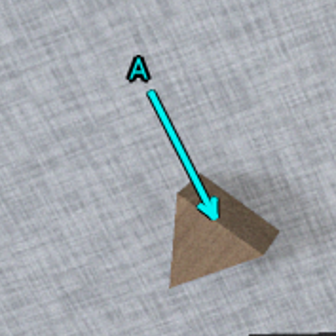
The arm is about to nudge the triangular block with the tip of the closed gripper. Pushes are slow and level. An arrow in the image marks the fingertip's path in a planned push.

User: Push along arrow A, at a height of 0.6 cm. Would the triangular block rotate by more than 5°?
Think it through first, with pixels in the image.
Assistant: The push goes from (151, 93) to (214, 216).
In the image, it goes mostly down.
The center of mass is at (214, 233). Projected to the push's height, it's at (218, 228).
The push's line passes through the center of mass.
Pushing down, through the center of mass, slides it with almost no turn.
Answer: No
